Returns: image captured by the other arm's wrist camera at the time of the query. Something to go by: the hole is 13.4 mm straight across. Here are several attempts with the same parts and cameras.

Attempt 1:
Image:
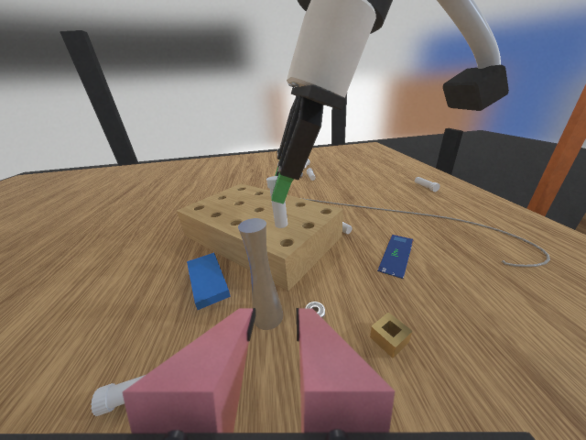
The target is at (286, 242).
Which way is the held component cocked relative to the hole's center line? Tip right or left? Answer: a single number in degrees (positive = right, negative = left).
2
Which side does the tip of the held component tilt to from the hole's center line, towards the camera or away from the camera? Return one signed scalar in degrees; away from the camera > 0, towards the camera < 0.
-6
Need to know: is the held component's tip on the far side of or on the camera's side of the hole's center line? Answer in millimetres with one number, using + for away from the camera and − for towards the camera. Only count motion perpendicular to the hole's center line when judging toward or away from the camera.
-3.7
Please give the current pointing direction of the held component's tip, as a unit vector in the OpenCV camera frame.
[0.10, 0.91, 0.39]

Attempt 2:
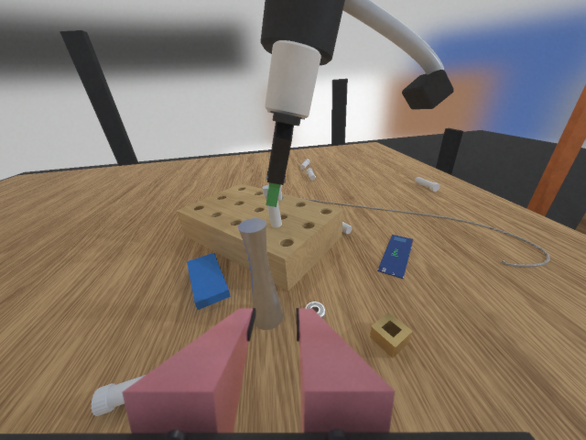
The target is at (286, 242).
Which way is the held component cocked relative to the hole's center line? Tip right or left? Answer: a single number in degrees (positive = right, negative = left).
4
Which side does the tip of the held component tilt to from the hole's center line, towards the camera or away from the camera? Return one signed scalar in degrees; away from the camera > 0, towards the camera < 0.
-5
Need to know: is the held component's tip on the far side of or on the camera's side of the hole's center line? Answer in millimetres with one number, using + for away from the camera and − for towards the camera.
33.5
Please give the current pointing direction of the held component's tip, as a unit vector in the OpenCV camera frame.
[0.14, 0.90, 0.41]
